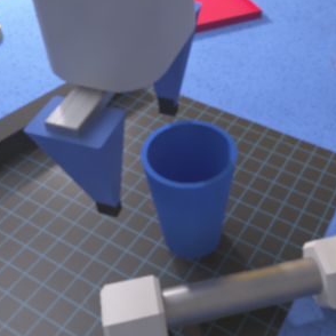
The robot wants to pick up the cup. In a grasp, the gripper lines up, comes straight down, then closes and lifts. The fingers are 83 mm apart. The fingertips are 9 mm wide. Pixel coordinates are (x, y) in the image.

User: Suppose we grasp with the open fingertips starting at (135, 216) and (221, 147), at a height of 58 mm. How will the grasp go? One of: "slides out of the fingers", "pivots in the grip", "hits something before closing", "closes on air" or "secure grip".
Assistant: secure grip
